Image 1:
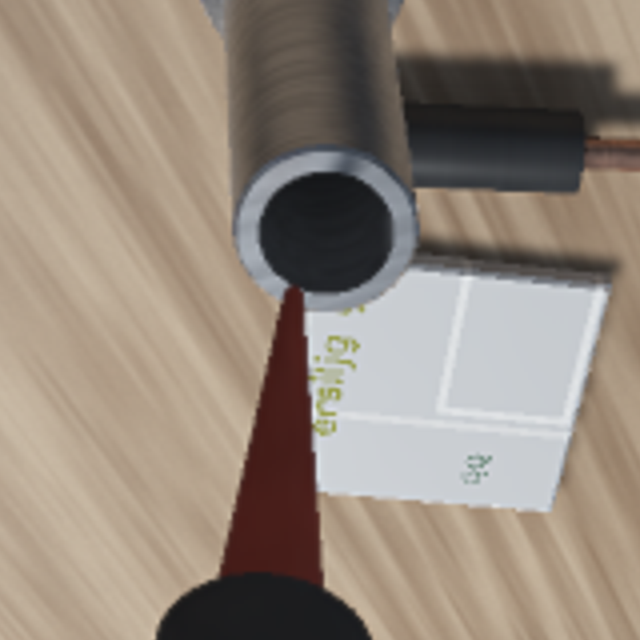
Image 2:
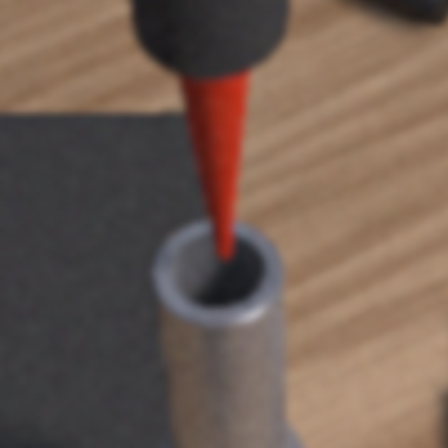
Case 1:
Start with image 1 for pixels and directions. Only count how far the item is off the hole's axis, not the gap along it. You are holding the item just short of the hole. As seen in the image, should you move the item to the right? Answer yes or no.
Yes
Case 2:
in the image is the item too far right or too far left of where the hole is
too far left
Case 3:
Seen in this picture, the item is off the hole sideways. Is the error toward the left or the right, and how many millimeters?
Toward the left, 3 mm
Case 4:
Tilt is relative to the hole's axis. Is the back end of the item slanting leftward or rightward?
It slants leftward.
